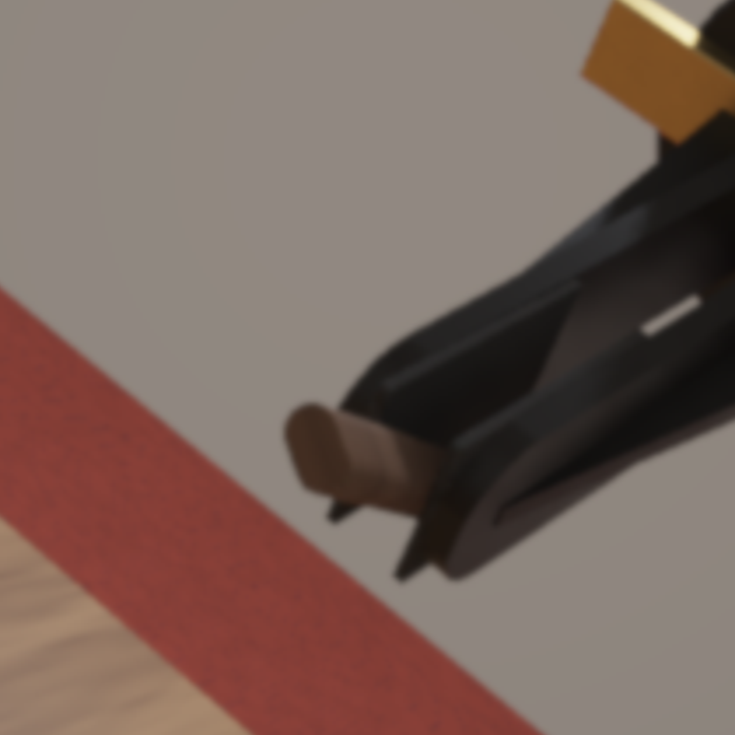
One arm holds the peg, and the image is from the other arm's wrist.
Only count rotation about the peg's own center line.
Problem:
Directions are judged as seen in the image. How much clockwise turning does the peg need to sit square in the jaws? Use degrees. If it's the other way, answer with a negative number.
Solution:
-28.9
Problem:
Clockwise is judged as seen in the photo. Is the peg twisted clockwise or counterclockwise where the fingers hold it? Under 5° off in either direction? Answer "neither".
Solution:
Clockwise
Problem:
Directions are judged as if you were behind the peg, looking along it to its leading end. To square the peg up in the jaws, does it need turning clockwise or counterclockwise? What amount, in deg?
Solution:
28.9° clockwise
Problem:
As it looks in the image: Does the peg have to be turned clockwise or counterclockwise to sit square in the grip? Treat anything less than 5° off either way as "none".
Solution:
Counterclockwise
